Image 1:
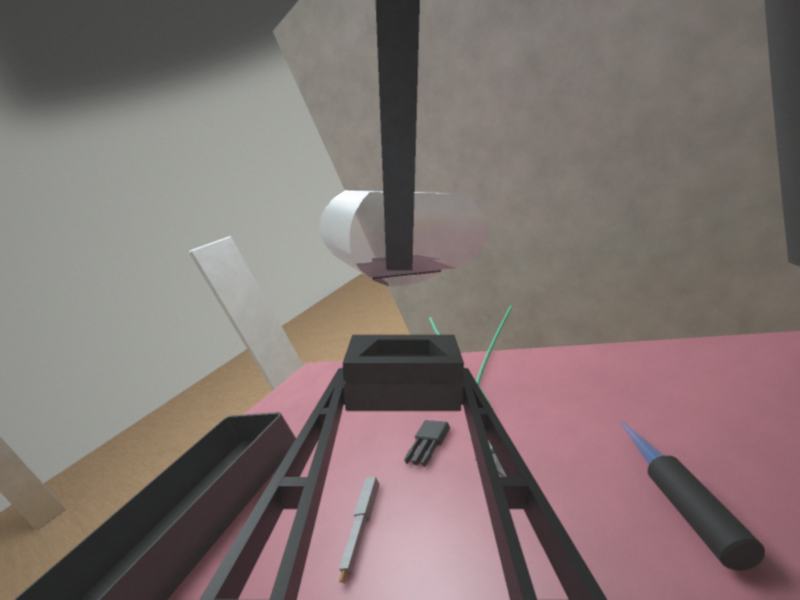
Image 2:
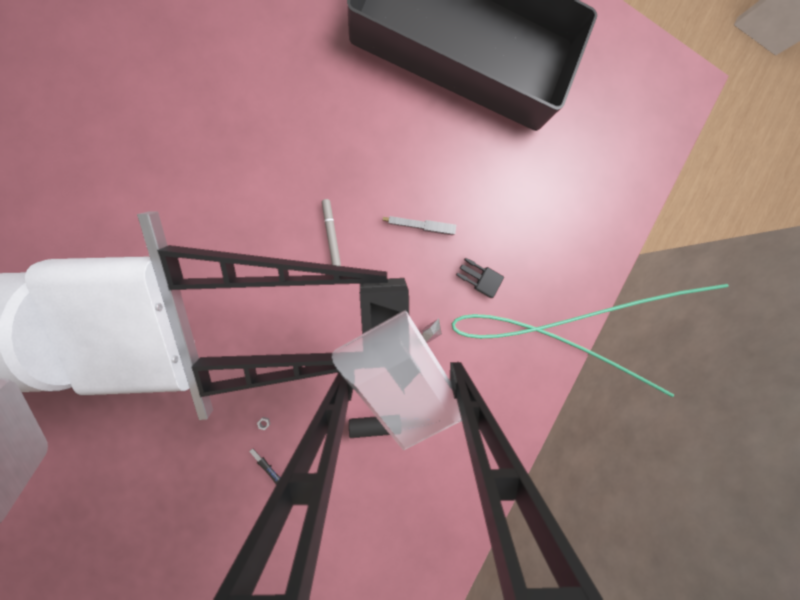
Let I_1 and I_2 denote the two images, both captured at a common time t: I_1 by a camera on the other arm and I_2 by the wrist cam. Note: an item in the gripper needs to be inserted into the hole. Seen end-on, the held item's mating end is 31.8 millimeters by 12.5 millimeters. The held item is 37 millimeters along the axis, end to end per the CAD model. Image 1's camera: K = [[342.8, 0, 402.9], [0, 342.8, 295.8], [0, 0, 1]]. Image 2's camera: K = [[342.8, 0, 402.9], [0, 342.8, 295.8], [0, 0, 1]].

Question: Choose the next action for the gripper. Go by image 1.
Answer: Twist the item 28 degrees clockwise, as seen from its rear end. Shift the item 4.4 mm toward the viewer. Then slide it straight in.

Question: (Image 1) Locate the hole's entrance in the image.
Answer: (403, 347)

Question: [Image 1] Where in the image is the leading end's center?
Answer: (401, 283)

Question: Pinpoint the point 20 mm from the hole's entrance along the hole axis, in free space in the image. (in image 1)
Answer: (403, 304)

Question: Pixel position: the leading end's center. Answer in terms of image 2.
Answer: (398, 354)

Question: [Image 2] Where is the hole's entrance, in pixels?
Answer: (385, 331)

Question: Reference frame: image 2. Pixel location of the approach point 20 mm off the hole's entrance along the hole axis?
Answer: (388, 349)

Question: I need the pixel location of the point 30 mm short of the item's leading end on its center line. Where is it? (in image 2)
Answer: (405, 394)

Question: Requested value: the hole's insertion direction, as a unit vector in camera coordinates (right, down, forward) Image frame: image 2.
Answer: [-0.11, -0.37, 0.92]

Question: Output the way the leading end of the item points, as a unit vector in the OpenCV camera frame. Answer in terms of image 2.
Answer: [-0.12, -0.39, 0.91]

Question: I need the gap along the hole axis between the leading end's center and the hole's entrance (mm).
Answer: 27.9 mm

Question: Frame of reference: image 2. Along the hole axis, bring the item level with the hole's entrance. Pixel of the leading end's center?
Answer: (393, 329)

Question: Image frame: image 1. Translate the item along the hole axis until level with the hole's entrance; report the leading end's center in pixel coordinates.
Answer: (401, 343)

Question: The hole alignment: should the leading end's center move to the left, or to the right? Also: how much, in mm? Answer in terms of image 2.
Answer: Left, 4.5 mm

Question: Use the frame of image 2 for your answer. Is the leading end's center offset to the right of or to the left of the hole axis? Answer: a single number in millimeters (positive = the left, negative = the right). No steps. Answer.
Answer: -4.5

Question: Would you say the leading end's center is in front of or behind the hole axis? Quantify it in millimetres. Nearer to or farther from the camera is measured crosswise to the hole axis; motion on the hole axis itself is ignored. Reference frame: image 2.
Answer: In front, 0.5 mm
